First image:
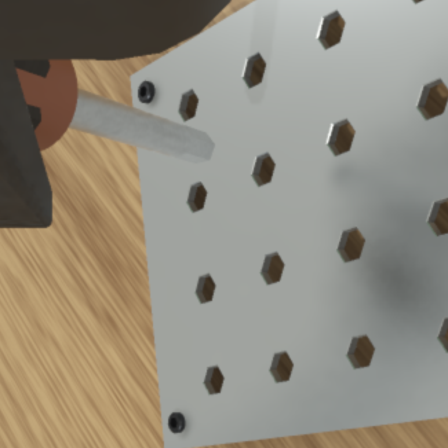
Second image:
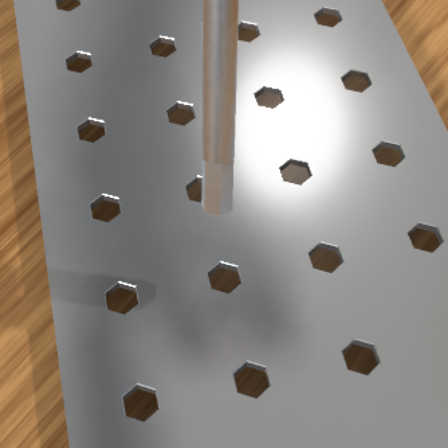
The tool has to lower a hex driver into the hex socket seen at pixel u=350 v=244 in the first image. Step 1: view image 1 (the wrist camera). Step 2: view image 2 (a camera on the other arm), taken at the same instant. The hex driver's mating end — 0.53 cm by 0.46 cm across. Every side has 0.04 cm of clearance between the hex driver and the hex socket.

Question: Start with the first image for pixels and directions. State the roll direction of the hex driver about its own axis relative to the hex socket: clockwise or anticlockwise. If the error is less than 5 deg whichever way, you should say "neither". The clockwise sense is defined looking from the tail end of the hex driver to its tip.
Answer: neither
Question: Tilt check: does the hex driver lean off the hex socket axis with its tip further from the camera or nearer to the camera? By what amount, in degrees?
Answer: further, 24 deg
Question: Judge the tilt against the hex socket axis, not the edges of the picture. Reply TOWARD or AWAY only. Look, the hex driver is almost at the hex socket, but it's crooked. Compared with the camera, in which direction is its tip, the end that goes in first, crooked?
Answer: AWAY
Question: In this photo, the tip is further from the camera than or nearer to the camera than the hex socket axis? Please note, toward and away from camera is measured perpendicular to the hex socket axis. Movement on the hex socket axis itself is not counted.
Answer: further
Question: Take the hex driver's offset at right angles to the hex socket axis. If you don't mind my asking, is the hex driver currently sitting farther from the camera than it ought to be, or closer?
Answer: farther
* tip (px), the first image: (201, 148)
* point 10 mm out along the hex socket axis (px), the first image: (310, 239)
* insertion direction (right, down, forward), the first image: [0.75, -0.07, 0.65]
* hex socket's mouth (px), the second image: (295, 171)
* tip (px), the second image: (216, 209)
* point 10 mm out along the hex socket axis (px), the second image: (298, 139)
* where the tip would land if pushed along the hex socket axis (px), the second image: (217, 263)
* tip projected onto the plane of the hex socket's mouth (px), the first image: (274, 162)
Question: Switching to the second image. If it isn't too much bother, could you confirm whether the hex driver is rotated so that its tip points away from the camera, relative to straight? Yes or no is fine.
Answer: No
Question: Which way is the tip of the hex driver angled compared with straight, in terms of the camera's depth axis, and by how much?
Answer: Toward the camera, 24°
